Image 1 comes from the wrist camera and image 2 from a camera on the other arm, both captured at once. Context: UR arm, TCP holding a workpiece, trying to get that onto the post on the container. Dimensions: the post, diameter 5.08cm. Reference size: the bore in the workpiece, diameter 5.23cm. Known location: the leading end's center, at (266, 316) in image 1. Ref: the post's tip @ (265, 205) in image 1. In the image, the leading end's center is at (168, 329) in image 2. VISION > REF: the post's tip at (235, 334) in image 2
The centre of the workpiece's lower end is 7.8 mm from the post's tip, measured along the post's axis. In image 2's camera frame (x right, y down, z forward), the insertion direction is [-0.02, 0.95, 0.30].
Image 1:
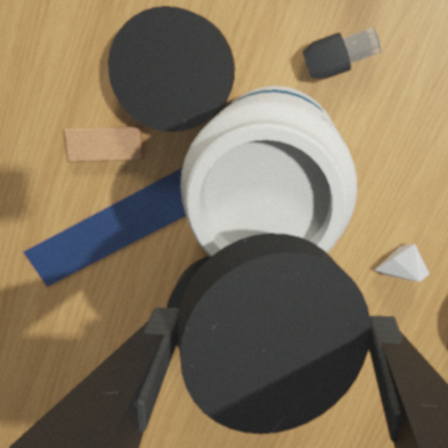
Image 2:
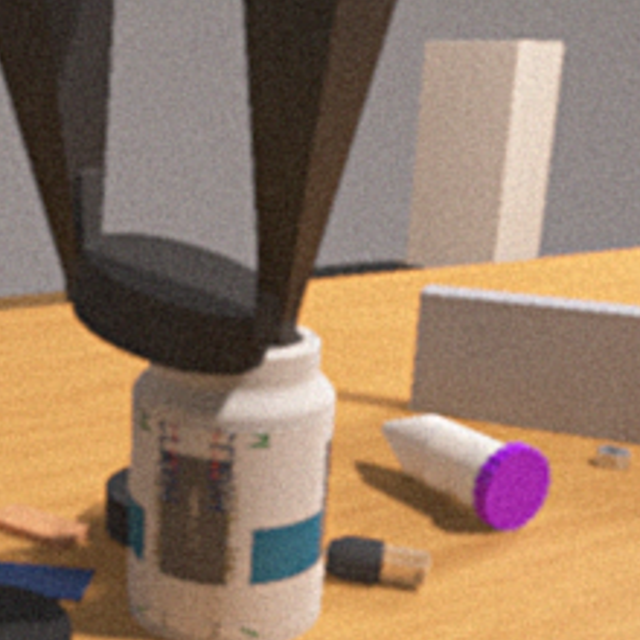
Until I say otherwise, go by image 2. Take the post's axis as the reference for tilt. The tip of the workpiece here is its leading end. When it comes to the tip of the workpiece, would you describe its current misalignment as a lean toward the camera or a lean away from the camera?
Away

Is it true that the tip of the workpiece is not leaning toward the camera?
Yes

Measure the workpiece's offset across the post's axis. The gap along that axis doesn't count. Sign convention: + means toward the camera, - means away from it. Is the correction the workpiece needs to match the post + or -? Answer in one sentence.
The correction is -.

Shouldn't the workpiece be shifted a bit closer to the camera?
No

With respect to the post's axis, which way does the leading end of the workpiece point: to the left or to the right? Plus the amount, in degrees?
15° left
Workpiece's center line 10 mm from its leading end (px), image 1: (274, 333)
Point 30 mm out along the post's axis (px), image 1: (259, 243)
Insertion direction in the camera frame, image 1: [0.03, -0.23, 0.97]
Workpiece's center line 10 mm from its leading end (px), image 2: (178, 295)
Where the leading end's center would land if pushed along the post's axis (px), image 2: (168, 356)
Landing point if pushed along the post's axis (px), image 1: (267, 303)

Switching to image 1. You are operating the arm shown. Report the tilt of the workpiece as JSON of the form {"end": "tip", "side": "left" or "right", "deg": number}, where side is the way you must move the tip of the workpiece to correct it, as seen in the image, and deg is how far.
{"end": "tip", "side": "right", "deg": 16}
